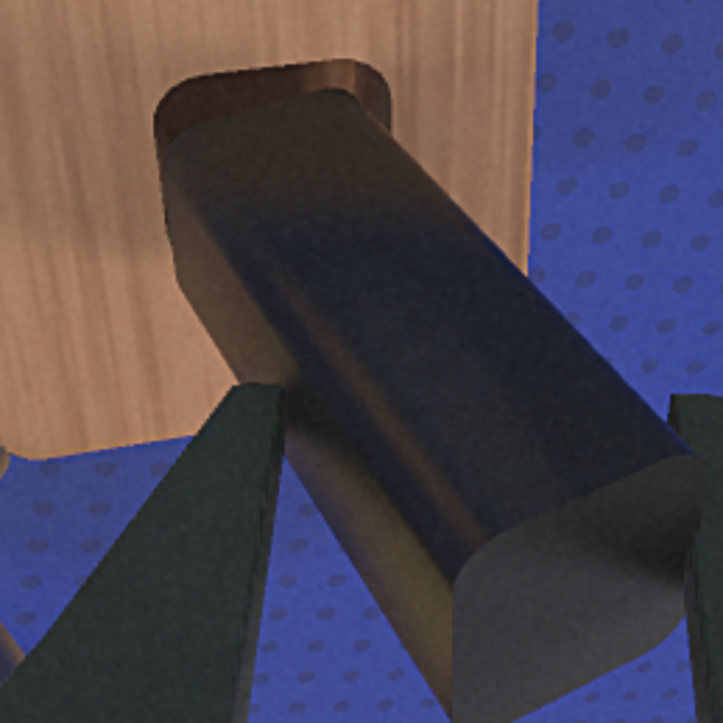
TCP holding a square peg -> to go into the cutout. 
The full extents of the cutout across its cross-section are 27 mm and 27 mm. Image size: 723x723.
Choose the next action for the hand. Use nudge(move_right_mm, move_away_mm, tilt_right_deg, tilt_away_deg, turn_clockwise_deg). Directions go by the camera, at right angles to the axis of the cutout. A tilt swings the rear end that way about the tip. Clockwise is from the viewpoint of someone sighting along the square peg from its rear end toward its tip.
nudge(1.7, -0.2, -16, -1, 0)
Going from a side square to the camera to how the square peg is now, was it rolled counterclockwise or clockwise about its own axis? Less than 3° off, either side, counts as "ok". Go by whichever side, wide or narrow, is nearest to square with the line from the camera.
Clockwise
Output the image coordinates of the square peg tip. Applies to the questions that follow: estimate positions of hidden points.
(268, 194)
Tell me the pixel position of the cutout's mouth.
(278, 166)
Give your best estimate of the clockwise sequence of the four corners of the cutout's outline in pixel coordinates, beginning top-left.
(146, 81), (390, 52), (395, 242), (171, 274)
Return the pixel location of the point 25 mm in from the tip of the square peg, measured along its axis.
(368, 323)
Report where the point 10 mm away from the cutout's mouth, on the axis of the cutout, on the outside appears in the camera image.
(289, 217)
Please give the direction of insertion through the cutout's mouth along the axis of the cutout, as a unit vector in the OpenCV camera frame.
[-0.22, -0.52, 0.83]
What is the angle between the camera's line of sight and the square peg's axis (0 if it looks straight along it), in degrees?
41
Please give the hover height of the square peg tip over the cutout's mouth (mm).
4.8
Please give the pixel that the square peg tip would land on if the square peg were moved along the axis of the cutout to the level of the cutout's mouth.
(263, 170)
